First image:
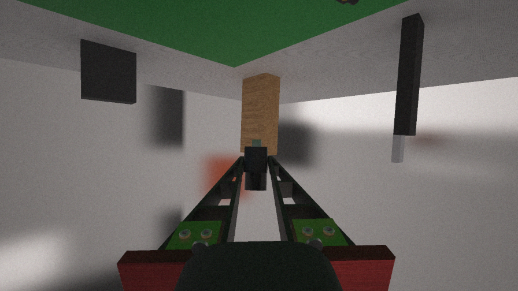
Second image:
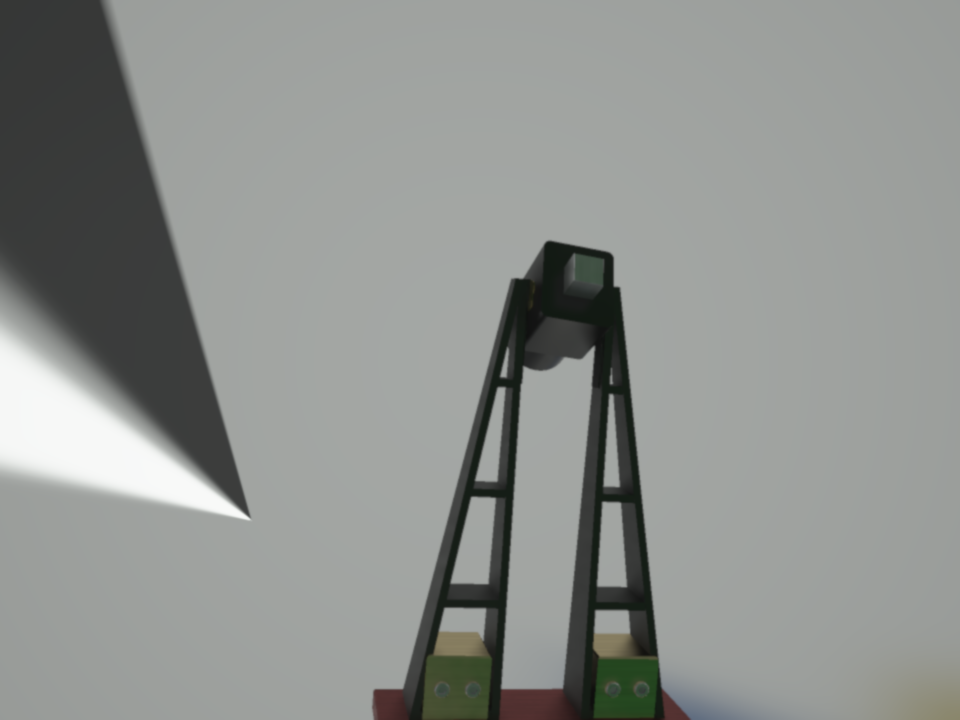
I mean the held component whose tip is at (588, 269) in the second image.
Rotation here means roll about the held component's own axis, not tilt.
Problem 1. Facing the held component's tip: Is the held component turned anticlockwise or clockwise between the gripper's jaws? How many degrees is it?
5° clockwise
